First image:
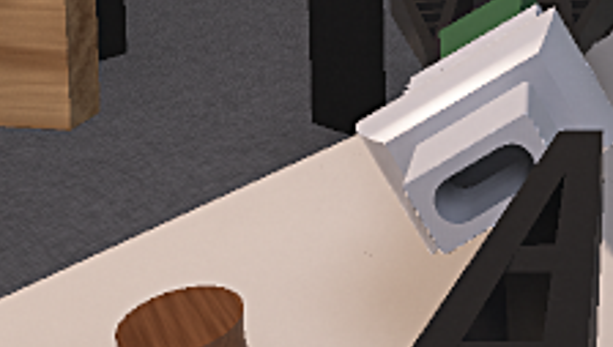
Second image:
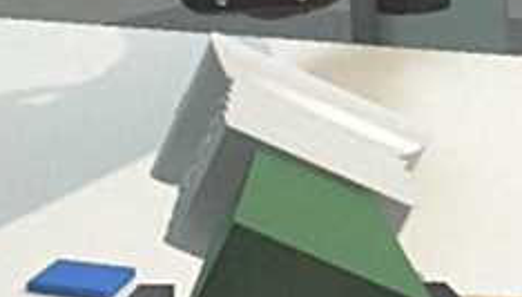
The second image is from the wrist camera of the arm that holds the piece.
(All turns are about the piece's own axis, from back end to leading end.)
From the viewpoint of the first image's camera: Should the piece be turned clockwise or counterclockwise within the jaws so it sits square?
Clockwise
